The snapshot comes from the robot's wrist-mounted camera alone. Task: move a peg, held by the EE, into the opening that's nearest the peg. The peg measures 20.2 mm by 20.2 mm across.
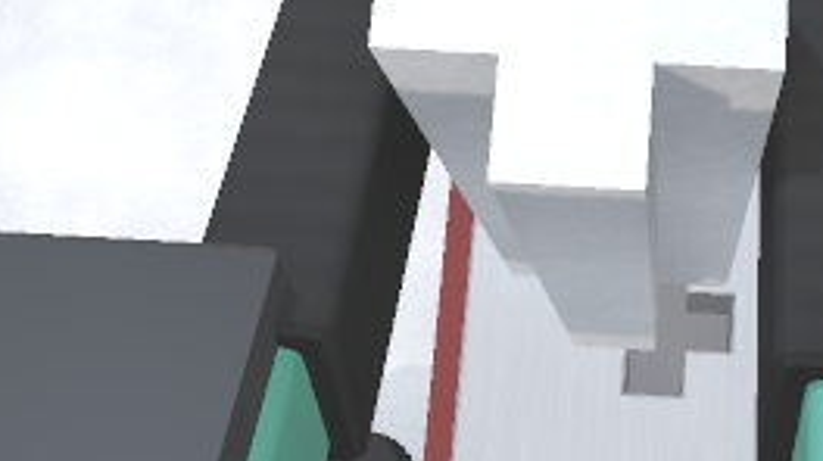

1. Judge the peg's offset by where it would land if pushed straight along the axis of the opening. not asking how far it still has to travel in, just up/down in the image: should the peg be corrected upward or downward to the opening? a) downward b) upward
b
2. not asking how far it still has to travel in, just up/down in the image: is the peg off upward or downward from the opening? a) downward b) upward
a
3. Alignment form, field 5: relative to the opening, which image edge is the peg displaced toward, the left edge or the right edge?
Left edge
